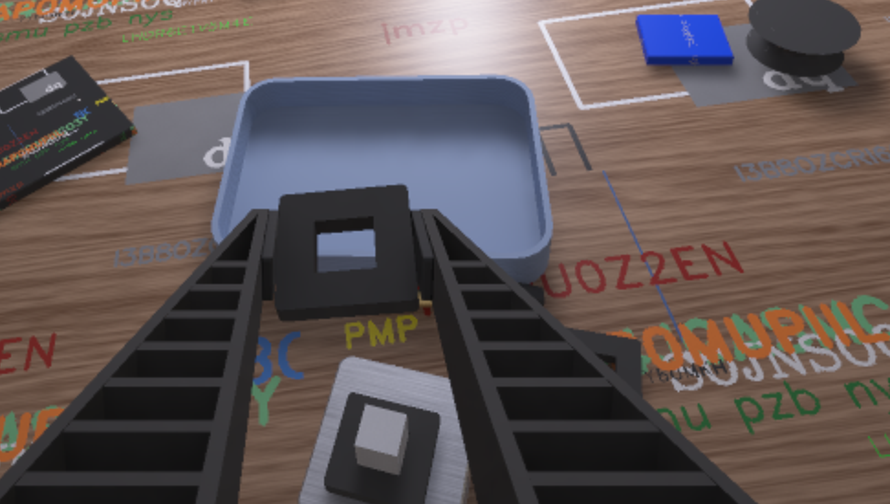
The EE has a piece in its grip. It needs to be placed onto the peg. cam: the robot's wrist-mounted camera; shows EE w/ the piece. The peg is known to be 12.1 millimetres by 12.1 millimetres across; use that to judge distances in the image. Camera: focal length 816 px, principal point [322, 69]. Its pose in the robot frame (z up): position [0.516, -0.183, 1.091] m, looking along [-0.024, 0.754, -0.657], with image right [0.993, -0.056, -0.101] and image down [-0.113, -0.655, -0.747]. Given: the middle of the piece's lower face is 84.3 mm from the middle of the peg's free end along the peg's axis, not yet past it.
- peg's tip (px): [380, 429]
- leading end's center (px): [346, 256]
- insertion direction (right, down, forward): [0.10, 0.75, 0.66]
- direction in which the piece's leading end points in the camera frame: [0.14, 0.72, 0.68]
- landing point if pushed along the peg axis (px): [371, 437]

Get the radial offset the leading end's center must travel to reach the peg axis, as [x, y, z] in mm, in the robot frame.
[2.8, 1.9, 0.0]

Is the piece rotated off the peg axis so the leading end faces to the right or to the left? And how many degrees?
2° right

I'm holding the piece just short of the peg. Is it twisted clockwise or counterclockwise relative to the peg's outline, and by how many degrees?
Counterclockwise, 17 degrees.

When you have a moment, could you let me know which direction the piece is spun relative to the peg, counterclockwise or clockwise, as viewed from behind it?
Counterclockwise

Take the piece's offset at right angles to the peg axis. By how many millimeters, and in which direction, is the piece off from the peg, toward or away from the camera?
1.8 mm toward the camera

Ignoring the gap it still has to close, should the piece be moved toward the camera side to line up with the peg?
No

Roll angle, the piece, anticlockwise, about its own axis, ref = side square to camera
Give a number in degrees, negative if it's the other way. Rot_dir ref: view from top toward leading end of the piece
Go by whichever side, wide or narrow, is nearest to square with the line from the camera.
-9

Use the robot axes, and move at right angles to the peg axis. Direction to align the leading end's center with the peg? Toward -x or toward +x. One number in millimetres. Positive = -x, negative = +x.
-2.8

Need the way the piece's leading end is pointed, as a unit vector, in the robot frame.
[0.04, 0.04, -1.00]
